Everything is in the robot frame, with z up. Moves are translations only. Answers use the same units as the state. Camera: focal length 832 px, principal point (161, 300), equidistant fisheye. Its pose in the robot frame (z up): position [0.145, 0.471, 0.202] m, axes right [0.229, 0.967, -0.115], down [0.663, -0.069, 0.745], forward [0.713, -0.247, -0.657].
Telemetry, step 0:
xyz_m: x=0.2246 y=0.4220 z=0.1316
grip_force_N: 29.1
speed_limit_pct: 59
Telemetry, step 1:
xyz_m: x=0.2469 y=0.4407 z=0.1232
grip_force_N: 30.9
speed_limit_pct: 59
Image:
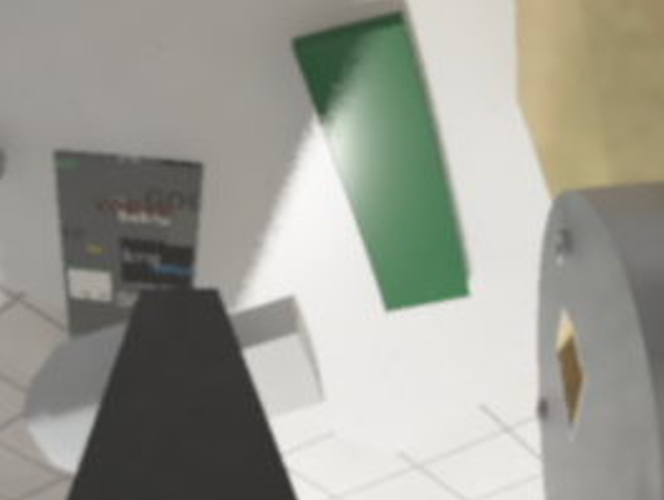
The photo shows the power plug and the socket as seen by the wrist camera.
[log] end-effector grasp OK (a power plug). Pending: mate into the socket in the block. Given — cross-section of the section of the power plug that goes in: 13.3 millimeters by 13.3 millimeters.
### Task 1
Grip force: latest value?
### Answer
30.9 N
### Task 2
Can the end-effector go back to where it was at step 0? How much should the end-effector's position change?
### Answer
x=-0.0223 y=-0.0187 z=0.0084
